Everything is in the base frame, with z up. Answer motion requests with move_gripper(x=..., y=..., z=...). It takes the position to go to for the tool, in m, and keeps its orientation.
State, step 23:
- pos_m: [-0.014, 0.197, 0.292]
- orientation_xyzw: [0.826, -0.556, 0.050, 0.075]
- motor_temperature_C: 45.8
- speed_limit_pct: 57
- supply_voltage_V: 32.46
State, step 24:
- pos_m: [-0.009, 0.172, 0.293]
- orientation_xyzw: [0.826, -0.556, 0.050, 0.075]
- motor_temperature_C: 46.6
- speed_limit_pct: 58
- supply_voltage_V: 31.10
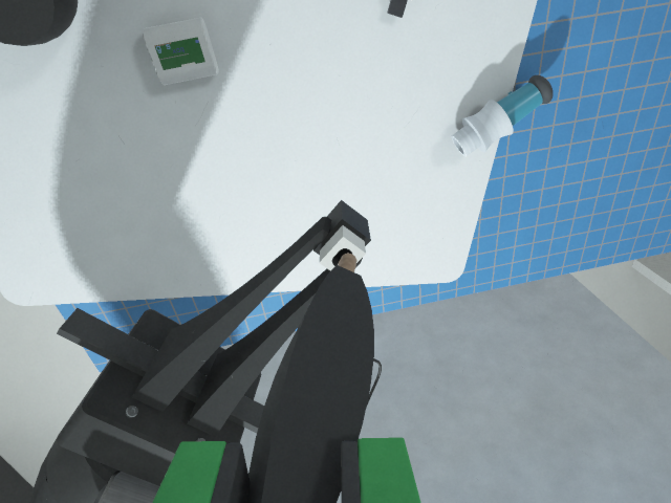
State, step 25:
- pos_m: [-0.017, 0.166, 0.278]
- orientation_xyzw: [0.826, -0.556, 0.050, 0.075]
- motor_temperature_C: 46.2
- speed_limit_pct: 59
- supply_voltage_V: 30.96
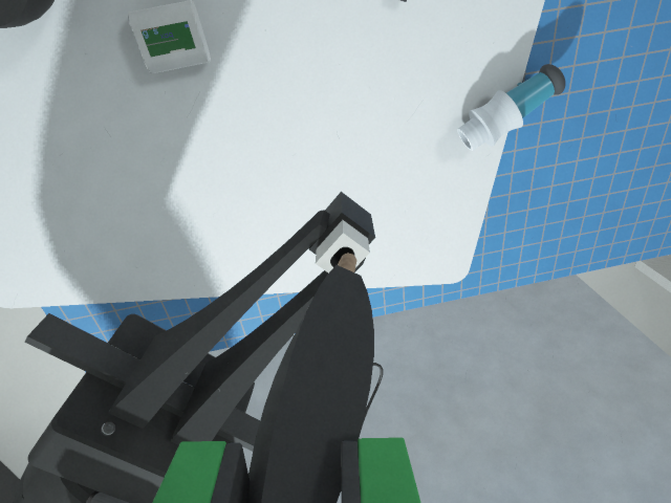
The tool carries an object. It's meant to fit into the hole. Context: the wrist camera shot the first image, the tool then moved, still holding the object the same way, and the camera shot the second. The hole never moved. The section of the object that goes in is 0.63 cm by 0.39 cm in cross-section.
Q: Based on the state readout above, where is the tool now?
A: [-0.017, 0.166, 0.278]
